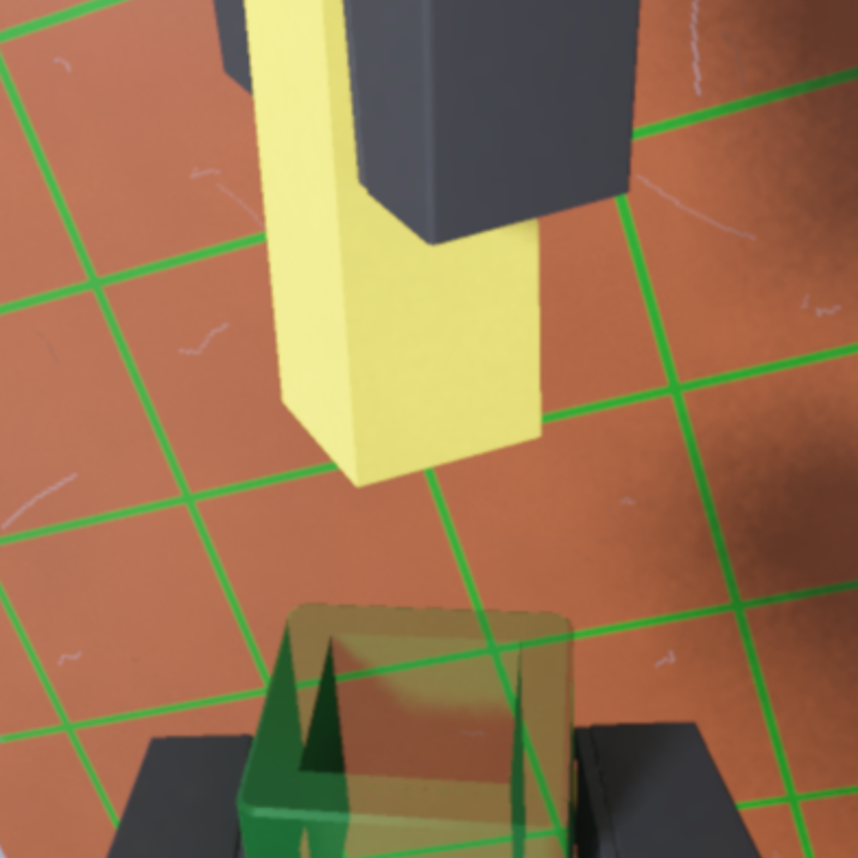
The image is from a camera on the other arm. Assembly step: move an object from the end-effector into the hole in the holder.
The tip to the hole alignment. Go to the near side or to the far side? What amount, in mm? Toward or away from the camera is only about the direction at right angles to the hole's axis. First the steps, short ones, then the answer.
Tip at (407,418), hole at (413,703)
Gap along the axis ≈ 20.9 mm
Pushed straight in, it lands at (424,657)
Its miss has a component of 44.9 px to the far side
Scale that way ≈ 9.43 px/mm
Offset = 44.9 / 9.43 = 4.8 mm
=> 4.8 mm to the near side
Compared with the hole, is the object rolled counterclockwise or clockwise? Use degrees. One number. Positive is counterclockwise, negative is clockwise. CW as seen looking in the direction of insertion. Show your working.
Across its tip, its midline runs from (318,441) to (492,395)
Matched to the hole, that would run from (312,416) to (504,420)
So it's rolled about 32° counterclockwise
=> 32
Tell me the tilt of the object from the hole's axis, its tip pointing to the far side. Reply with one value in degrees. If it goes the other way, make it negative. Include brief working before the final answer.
Tip at (407,418)
10 mm back along its center line: (399,282)
If it were straight, that would be at (397,286)
The difference has a component of 4.2 px to the far side
At about 7.04 px/mm, that's 4.2 / 7.04 = 0.6 mm
Its rear end leans asin(0.6 / 10) = 3° that way, so its tip points to the near side
=> -3
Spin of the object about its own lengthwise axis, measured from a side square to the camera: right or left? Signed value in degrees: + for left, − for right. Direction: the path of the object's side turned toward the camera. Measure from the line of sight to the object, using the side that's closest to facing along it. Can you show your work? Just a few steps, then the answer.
Across its tip, its midline runs from (318,441) to (492,395)
Square to the camera, that would run from (311,423) to (504,413)
So it's rolled about 24° right
=> -24
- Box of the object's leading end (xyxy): [283, 359, 540, 486]
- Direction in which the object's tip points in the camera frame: [0.08, 0.90, 0.42]
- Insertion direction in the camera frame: [0.10, 0.88, 0.47]
